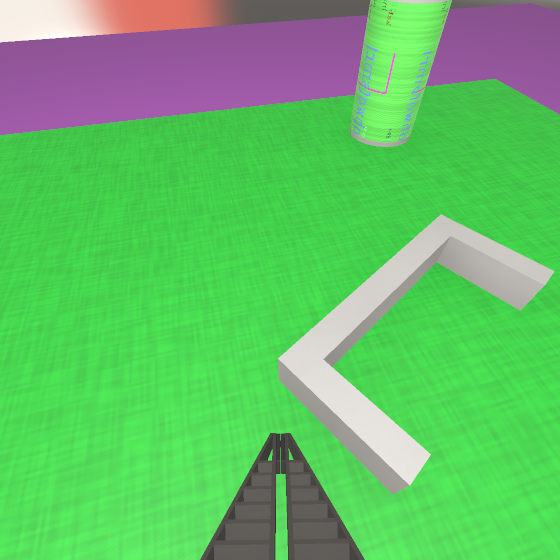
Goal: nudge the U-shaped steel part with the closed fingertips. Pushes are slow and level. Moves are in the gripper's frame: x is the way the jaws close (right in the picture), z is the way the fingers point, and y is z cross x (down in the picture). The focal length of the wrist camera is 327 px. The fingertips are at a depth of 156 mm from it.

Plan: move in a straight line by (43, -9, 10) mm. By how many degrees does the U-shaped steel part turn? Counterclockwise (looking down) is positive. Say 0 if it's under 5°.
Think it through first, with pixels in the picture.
The push goes from (280, 439) to (365, 409).
In the picture, it goes mostly right.
The center of mass is at (401, 309). Projected to the push's height, it's at (399, 314).
The push's line passes below the center of mass.
Pushing right, below the center of mass, turns it counterclockwise.
Answer: 8

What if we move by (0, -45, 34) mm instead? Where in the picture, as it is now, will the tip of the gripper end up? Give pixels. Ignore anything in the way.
(279, 327)

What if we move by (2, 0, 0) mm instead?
(284, 439)

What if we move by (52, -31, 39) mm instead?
(368, 348)
